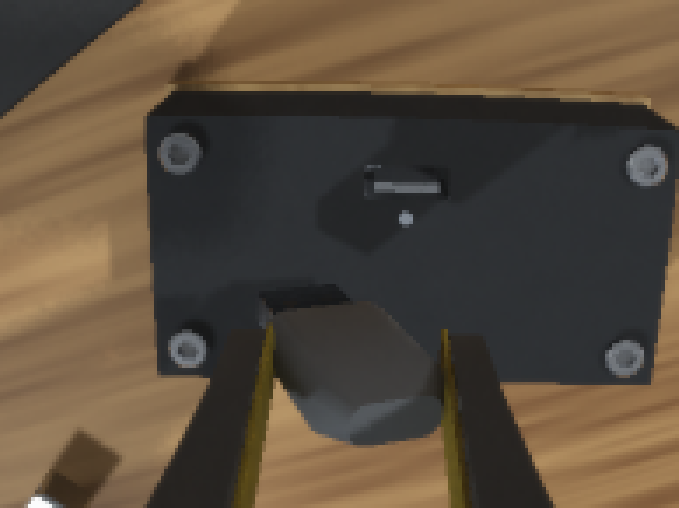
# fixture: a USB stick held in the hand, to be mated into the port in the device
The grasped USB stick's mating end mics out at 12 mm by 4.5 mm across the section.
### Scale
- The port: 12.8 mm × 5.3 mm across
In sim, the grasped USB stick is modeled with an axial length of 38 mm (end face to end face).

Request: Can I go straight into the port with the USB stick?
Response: Not yet. Swing the USB stick's back end 21° to the left, pivoting on its tip. Shift the USB stick 0.0154 m to the right and 0.0163 m toward the viewer. Then guide it straight in.
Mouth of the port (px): [407, 183]
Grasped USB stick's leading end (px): [296, 301]
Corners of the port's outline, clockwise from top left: [364, 165], [450, 167], [449, 201], [364, 199]
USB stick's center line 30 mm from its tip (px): [371, 391]
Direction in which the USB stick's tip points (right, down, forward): [-0.36, -0.40, 0.84]
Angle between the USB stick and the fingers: 22°

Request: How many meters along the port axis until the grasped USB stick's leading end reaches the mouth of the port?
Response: Hard to tell from nearly end-on: roughly 0.0060 to 0.0220 m. A side view would settle it.
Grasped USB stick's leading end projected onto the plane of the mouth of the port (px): [300, 280]
